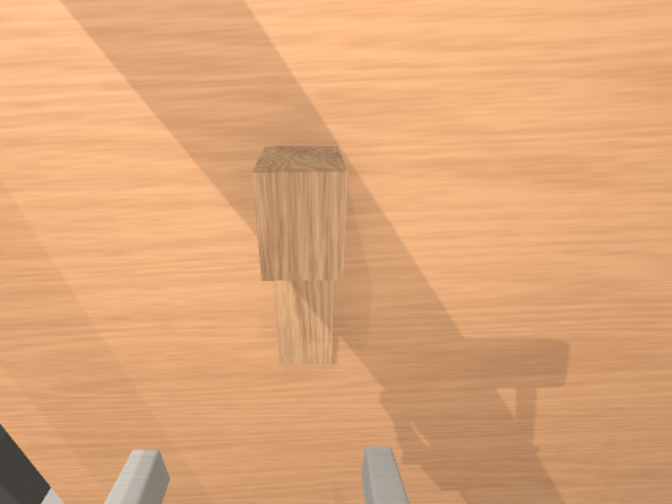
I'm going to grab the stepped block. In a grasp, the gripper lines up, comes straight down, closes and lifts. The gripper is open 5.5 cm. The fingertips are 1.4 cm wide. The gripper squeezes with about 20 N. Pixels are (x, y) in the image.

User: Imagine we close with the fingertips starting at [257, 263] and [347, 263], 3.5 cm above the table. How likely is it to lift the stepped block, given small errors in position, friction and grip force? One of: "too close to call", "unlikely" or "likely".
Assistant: too close to call
